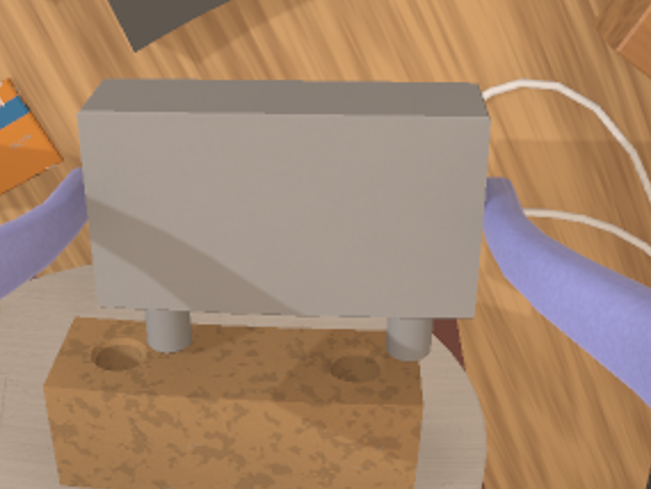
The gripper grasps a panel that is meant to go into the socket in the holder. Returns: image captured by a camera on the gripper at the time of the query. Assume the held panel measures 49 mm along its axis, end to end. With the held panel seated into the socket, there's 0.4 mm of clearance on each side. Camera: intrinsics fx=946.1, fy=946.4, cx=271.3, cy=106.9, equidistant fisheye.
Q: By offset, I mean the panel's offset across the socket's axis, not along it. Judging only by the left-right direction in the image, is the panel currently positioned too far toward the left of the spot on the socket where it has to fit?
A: No
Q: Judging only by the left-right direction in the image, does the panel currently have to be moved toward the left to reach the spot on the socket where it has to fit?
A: Yes
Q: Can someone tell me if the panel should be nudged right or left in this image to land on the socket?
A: It should be nudged left.
